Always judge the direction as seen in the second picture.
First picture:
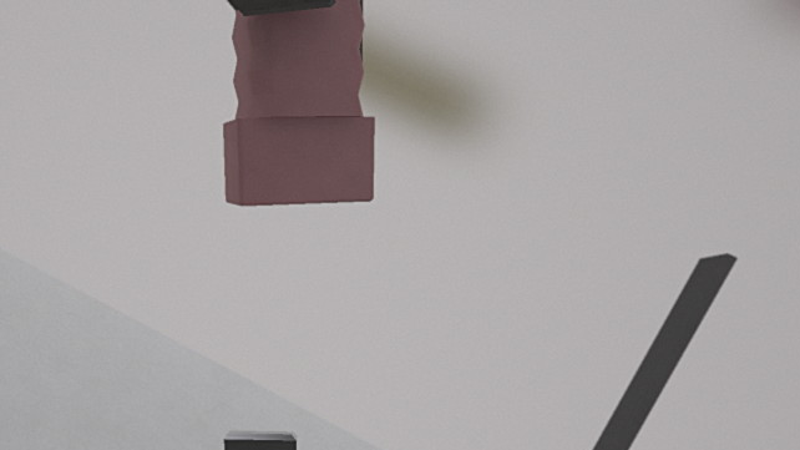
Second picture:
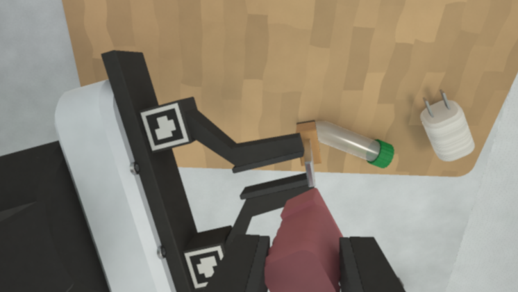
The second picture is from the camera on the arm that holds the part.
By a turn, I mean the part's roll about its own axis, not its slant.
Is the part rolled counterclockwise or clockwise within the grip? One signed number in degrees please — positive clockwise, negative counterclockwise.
-28
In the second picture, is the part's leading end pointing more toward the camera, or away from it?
Away
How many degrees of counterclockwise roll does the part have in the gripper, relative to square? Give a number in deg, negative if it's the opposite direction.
28
